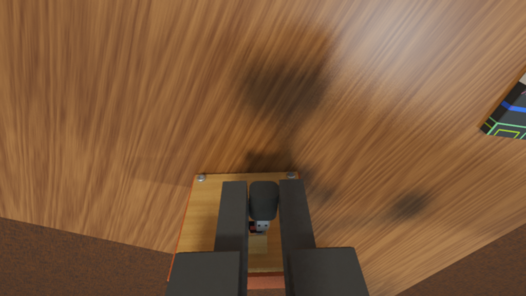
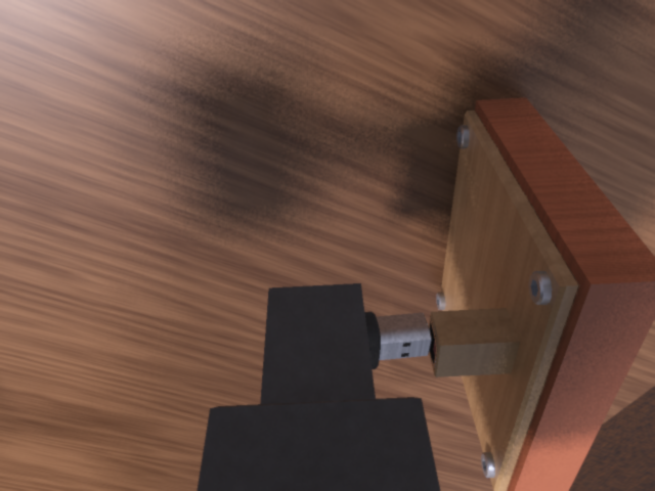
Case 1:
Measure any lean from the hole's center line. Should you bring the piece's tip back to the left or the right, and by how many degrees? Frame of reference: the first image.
The right, 3°
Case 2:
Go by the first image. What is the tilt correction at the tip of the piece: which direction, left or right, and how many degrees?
Right, 3°
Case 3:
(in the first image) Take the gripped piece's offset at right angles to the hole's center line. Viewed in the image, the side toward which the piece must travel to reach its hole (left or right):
Left
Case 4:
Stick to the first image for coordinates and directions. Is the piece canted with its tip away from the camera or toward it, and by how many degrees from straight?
Tip away from the camera, 6°
